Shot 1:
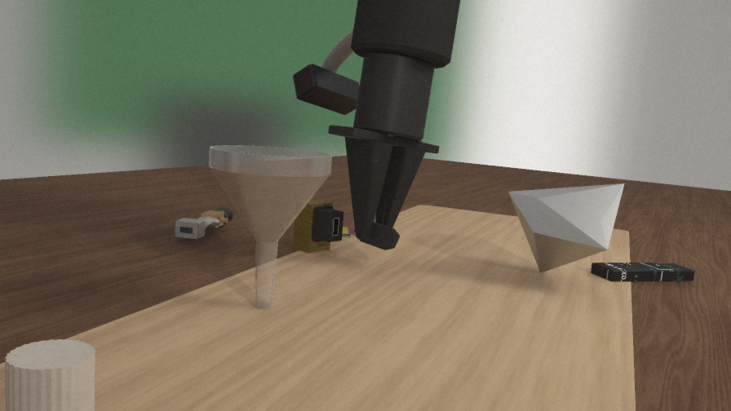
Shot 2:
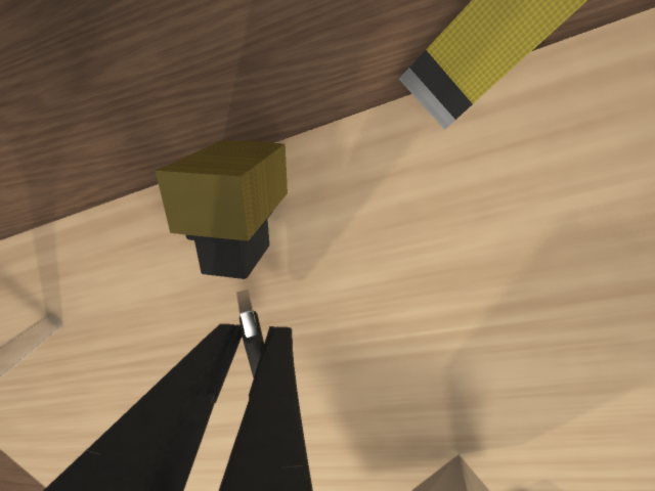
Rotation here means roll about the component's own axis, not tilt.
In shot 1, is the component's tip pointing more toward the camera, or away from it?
away

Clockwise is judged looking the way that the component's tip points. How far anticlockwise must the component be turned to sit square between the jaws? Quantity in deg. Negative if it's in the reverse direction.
22
